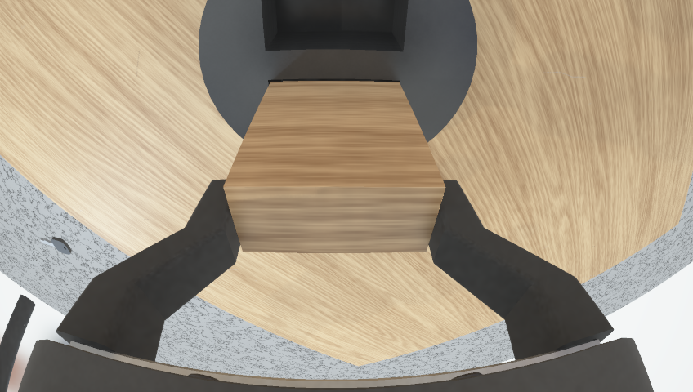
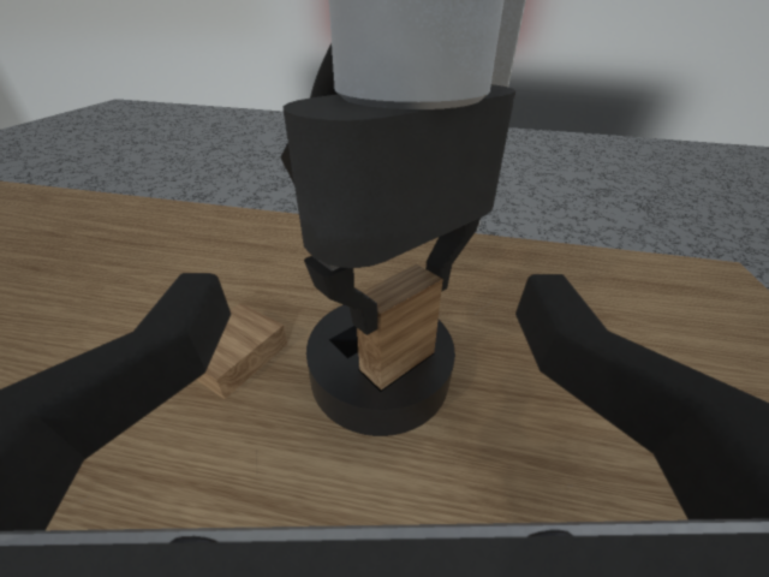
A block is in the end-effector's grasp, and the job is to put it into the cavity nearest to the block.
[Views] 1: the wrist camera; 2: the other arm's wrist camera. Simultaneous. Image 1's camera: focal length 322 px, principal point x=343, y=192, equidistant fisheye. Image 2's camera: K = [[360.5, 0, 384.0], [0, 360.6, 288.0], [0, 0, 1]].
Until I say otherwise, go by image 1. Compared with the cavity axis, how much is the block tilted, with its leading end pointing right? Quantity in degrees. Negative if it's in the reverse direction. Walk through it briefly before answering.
Leading end at x=334, y=107
50 mm back along its center line: x=334, y=183
If it were straight, that would be at x=333, y=188
The difference has a component of 0.5 px right
At about 3.53 px/mm, that's 0.5 / 3.53 = 0.1 mm
Its back end leans asin(0.1 / 50) = 0° that way
Answer: 0

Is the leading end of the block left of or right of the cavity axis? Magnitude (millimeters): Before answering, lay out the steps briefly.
Leading end at x=334, y=107, cavity at x=333, y=106
Gap along the axis ≈ 0.7 mm
Pushed straight in, it lands at x=334, y=106
Its miss has a component of 0.9 px right
Scale that way ≈ 2.43 px/mm
Offset = 0.9 / 2.43 = 0.4 mm
Answer: right, 0.4 mm

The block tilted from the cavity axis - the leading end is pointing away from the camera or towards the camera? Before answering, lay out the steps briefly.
Leading end at x=334, y=107
50 mm back along its center line: x=334, y=183
If it were straight, that would be at x=333, y=188
The difference has a component of 5.4 px towards the camera
At about 2.64 px/mm, that's 5.4 / 2.64 = 2.0 mm
Its back end leans asin(2.0 / 50) = 2° that way, so its leading end points away from the camera
Answer: away

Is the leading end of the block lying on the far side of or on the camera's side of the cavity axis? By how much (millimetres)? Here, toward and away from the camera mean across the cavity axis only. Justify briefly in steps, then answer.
Image 1: leading end at x=334, y=107, cavity at x=333, y=106
Image 2: leading end at x=397, y=360, cavity at x=397, y=361
Let g be the gap along the axis, d the offset away from image 1's camera, and s the offset to the right in image 1
s ≈ 0.4 mm
In image 1 it looks 0.4 mm out along the axis: 0.46 g + 0.89 d = 0.4
In image 2 it looks 0.6 mm out along the axis: 0.65 g - 0.54 d + 0.54 s = 0.6
Solving: g = 0.7 mm, d = 0.1 mm
Answer: far side, 0.1 mm
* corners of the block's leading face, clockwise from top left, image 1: x=270, y=81, x=399, y=82, x=393, y=132, x=275, y=131
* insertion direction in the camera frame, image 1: [-0.02, -0.68, 0.73]
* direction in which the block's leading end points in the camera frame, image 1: [-0.02, -0.65, 0.76]
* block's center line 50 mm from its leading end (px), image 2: x=399, y=306
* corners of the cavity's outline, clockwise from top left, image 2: x=357, y=369, x=411, y=335, x=434, y=353, x=380, y=392
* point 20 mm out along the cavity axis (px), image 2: x=398, y=342
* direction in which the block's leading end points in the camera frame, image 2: [0.00, 0.80, 0.59]
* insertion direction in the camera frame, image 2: [-0.03, 0.78, 0.62]
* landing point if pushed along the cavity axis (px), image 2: x=397, y=361

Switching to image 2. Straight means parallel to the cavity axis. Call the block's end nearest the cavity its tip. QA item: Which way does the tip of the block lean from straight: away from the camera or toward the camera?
The tip leans 2° toward the camera.
